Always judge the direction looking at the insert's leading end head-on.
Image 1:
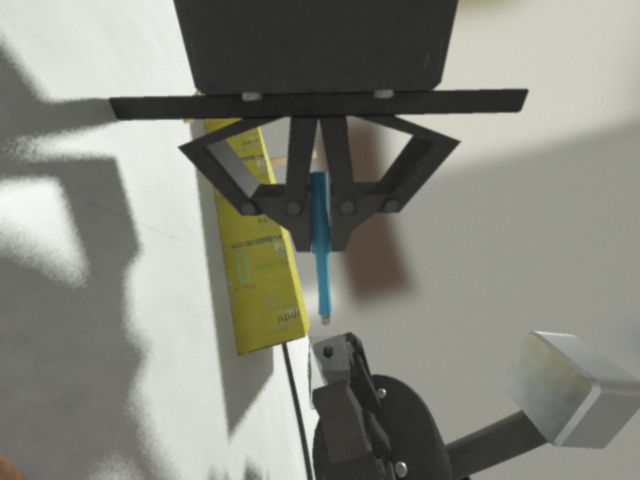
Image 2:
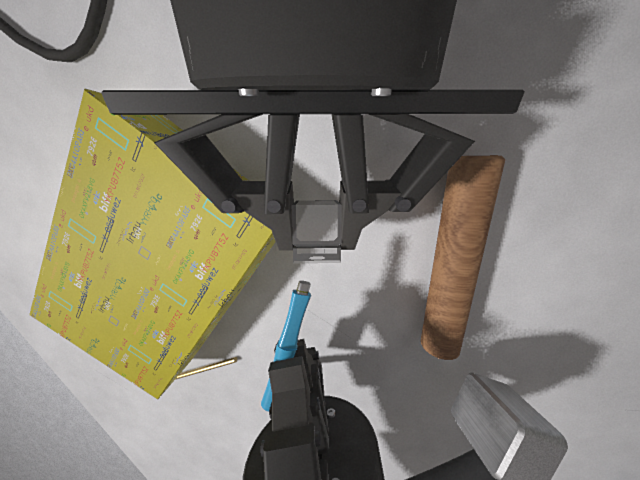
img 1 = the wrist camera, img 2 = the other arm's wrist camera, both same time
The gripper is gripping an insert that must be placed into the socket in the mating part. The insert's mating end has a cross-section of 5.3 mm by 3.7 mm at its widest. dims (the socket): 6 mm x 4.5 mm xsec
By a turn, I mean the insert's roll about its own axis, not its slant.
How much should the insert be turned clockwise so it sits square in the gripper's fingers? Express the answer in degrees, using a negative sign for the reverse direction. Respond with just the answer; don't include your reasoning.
13.2
